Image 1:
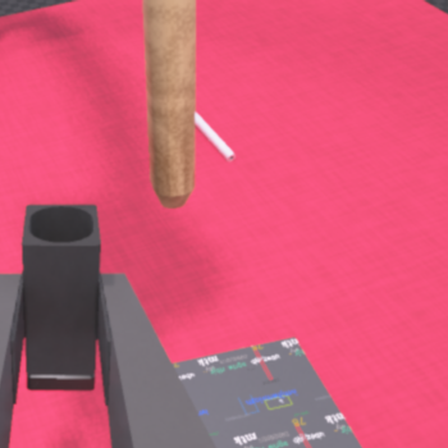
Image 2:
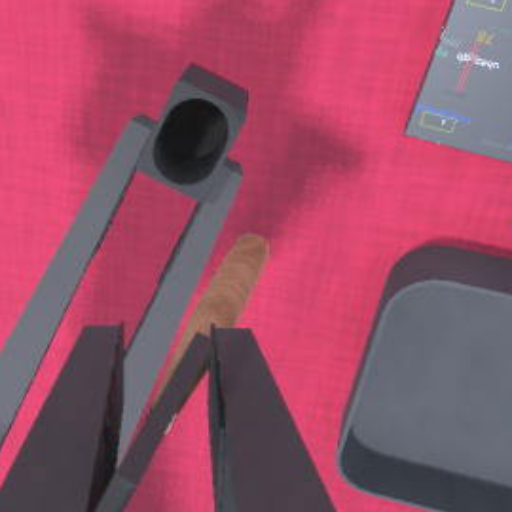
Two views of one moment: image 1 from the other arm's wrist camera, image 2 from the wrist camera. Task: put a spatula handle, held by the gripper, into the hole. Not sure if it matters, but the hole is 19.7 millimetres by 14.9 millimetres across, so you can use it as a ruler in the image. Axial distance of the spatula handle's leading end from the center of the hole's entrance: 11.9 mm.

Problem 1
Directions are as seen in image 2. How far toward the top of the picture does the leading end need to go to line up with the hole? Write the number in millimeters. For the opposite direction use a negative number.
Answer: 22.3
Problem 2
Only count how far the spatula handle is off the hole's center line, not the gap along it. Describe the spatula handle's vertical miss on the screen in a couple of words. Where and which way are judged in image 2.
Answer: Too far down
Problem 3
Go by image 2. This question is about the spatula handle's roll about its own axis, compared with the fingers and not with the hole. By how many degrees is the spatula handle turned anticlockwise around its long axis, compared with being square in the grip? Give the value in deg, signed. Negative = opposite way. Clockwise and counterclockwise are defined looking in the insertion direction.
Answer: -24
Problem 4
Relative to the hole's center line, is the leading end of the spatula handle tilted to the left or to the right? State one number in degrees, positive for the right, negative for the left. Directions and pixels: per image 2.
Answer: 8
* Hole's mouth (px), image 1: (61, 223)
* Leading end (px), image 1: (172, 199)
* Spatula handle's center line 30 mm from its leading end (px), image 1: (169, 43)
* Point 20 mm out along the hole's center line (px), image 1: (61, 138)
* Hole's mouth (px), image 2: (190, 142)
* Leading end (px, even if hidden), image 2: (248, 256)
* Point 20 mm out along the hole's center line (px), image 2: (183, 159)
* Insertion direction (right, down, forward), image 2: [0.13, -0.39, 0.91]
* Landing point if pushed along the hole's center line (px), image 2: (249, 241)
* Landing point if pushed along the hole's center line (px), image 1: (166, 252)
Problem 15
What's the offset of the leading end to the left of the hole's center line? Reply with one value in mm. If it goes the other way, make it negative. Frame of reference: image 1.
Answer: -23.6
